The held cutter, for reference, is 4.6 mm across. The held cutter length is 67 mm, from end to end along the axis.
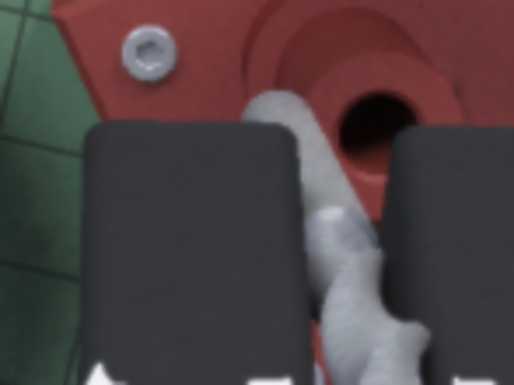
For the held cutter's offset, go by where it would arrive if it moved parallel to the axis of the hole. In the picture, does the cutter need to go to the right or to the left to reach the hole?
It needs to go to the right.
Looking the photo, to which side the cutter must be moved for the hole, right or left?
Right
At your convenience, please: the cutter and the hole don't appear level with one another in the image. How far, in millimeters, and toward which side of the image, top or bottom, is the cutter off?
Toward the top, 1.2 mm
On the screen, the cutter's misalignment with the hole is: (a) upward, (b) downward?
(a) upward
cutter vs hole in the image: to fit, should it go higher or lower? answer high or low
low
